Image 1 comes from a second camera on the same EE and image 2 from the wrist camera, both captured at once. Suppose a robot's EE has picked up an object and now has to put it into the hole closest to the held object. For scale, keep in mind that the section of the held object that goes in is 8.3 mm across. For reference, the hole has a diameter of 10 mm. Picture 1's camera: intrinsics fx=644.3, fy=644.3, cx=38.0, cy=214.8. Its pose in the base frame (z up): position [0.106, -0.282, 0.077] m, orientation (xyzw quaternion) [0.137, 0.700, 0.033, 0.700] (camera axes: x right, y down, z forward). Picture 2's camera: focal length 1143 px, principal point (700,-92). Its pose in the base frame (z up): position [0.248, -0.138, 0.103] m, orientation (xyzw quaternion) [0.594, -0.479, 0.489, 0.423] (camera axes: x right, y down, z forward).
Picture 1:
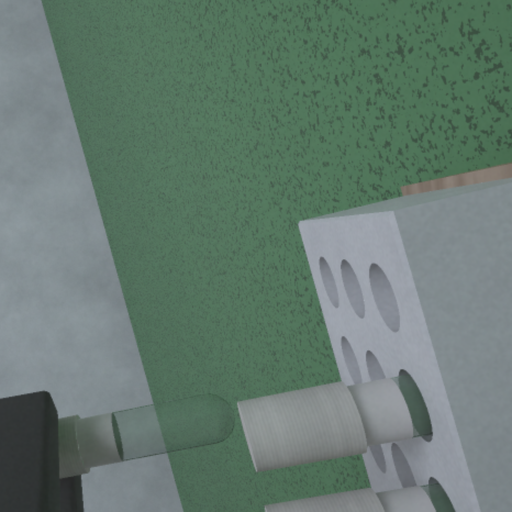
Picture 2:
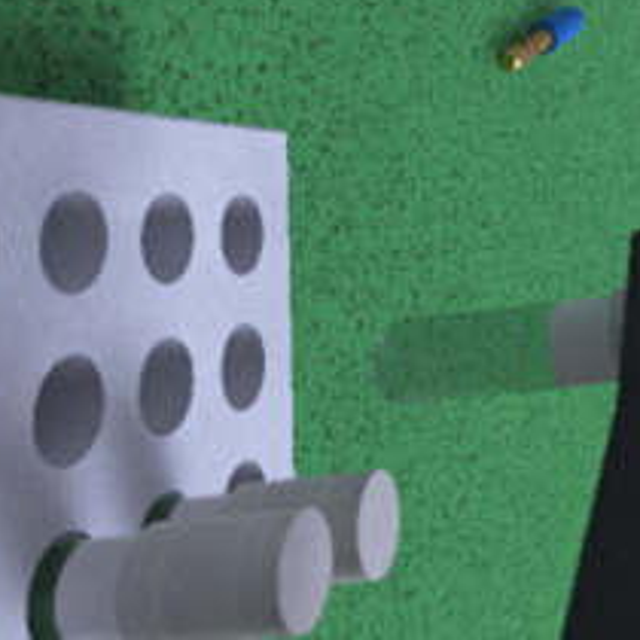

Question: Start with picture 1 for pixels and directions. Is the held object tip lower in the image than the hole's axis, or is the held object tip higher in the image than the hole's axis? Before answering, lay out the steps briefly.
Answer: Tip at (233,413), hole at (378,380)
Gap along the axis ≈ 23.8 mm
Pushed straight in, it lands at (380,385)
Its miss has a component of 4.9 px down in the image
Scale that way ≈ 6.56 px/mm
Offset = 4.9 / 6.56 = 0.7 mm
Answer: lower
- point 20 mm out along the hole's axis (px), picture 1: (255,404)
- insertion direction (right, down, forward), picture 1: [0.95, -0.25, -0.18]
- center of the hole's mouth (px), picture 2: (167,385)
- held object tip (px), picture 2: (374,365)
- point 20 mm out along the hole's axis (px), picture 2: (343,366)
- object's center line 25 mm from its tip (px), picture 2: (606,339)
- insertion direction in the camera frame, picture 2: [-0.98, 0.15, 0.11]
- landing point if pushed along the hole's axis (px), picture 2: (163,389)
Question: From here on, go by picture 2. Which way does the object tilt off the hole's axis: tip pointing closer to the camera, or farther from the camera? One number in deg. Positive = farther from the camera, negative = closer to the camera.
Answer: 0
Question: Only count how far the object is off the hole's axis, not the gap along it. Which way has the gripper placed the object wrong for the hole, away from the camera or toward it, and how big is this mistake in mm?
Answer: Toward the camera, 0.7 mm.
